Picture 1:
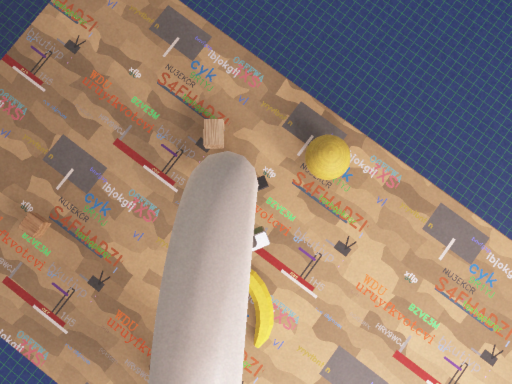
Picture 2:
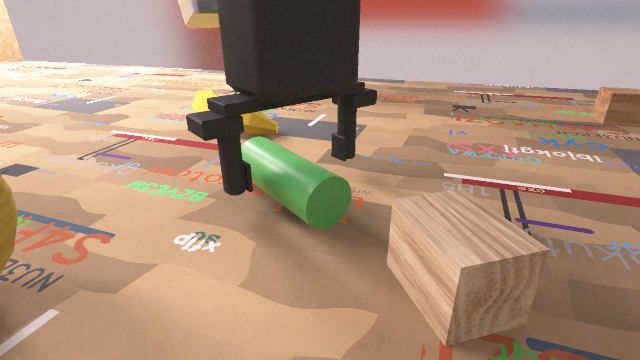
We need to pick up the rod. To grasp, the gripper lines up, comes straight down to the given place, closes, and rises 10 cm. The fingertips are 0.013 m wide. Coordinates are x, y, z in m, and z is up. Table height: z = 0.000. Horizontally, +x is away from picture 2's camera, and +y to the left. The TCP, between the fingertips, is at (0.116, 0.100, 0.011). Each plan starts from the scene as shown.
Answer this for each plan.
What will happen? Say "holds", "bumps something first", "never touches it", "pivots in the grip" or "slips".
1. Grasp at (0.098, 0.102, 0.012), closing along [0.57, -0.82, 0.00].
holds
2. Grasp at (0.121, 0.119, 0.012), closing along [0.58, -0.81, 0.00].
holds
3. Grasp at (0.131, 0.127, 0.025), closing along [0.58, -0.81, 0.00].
slips
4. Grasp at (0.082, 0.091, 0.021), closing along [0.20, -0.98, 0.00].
slips
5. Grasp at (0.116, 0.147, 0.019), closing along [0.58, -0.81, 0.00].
bumps something first
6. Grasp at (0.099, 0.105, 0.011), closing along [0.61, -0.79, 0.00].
holds
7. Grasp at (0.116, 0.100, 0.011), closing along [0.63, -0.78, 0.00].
holds
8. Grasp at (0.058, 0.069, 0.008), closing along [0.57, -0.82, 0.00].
never touches it
